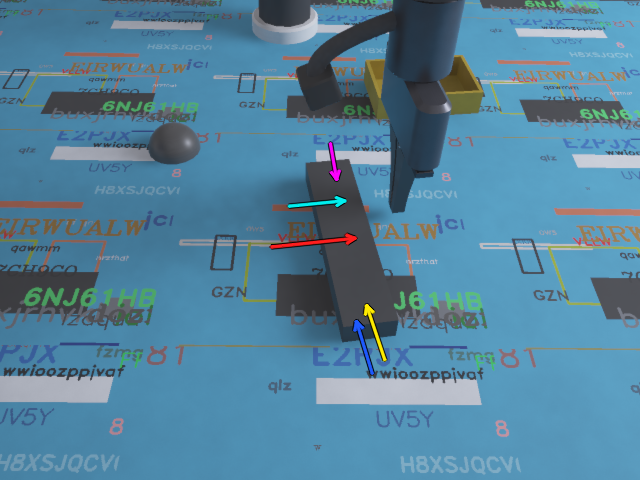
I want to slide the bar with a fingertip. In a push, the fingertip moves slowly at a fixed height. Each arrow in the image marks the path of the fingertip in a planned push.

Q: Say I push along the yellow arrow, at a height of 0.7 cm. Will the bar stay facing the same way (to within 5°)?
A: Yes.
